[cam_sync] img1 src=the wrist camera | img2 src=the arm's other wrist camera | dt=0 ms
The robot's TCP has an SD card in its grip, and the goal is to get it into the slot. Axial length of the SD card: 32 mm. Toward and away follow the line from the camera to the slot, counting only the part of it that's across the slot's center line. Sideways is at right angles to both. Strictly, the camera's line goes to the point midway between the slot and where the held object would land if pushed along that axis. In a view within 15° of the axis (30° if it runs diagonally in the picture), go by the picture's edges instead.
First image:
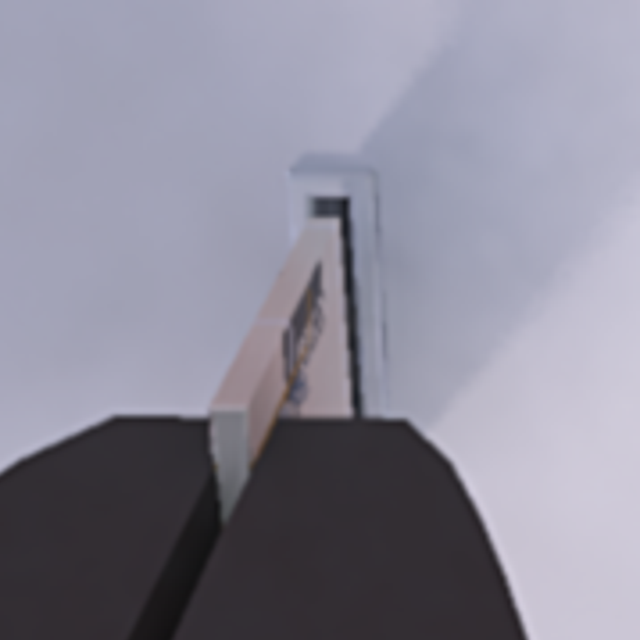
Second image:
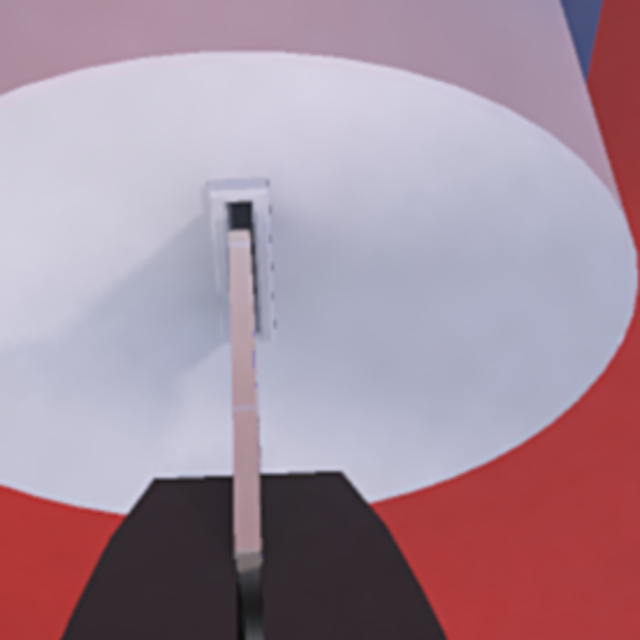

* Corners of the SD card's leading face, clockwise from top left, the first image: (309, 216), (339, 217), (359, 526), (330, 526)
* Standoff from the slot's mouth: 0.003 m
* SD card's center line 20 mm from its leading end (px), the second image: (248, 479)
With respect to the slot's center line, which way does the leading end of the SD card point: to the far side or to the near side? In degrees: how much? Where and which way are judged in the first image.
0 degrees
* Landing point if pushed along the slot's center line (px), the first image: (341, 360)
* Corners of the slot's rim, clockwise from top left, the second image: (226, 204), (252, 203), (259, 336), (236, 337)
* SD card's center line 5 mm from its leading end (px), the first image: (323, 406)
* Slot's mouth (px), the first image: (340, 359)
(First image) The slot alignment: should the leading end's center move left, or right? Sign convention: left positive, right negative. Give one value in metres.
0.000
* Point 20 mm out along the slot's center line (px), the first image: (291, 482)
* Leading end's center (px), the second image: (243, 297)
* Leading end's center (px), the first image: (335, 377)
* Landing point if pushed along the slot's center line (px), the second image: (242, 273)
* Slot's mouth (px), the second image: (243, 273)
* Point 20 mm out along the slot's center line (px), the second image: (248, 449)
